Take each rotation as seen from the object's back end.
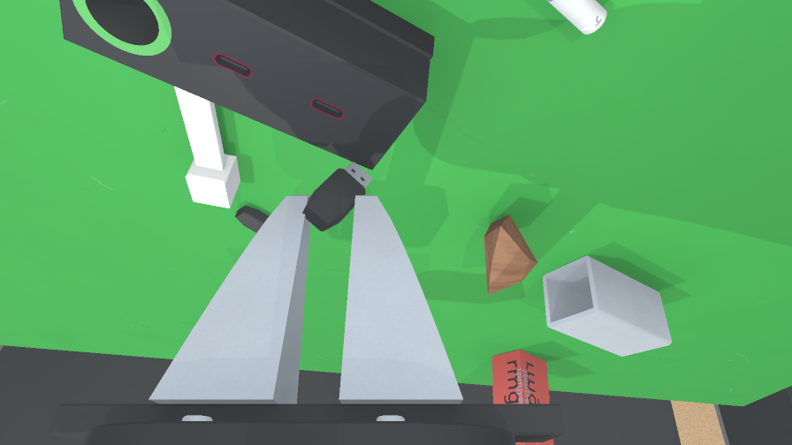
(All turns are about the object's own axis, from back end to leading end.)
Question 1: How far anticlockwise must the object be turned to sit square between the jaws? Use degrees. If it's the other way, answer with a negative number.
34
